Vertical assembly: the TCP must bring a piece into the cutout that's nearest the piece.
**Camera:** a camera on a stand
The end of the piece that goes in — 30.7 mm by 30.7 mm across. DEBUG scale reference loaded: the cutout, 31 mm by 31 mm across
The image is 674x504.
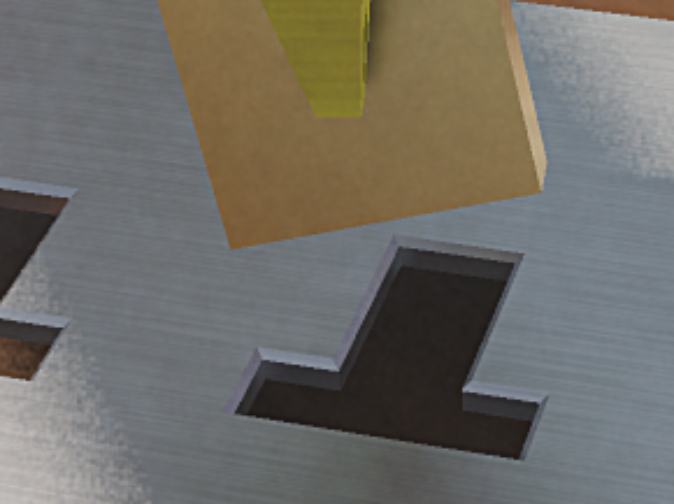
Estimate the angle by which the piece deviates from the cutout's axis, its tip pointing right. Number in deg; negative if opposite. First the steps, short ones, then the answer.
Tip at [403, 166]
10 mm back along its center line: [379, 73]
If it were straight, that would be at [397, 84]
The difference has a component of 16.8 px left
At about 10.12 px/mm, that's 16.8 / 10.12 = 1.7 mm
Its top leans asin(1.7 / 10) = 10° that way, so its tip points right
Answer: 10
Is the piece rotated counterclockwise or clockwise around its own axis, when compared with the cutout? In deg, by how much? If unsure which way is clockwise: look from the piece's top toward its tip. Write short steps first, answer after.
Across its tip, its midline runs from [258, 193] to [550, 138]
Matched to the cutout, that would run from [267, 180] to [545, 151]
So it's rolled about 13° counterclockwise
Answer: counterclockwise, 13 degrees
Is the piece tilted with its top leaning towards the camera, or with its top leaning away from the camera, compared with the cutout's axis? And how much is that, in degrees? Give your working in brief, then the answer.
If it were straight, the piece would be seen about 54° from end-on
It's seen about 72° from end-on
Its top leans 72 - 54 = 18° away from the camera, so its tip points towards the camera
Answer: away, 18 degrees
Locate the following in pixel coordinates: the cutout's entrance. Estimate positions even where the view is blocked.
[417, 335]
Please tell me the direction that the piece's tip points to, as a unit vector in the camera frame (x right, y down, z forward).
[0.21, 0.89, 0.40]
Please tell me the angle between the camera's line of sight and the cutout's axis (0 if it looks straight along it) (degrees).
49 degrees
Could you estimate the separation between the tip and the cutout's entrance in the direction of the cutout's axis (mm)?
23.9 mm
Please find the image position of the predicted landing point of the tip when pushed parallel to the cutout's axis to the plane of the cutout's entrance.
[417, 344]
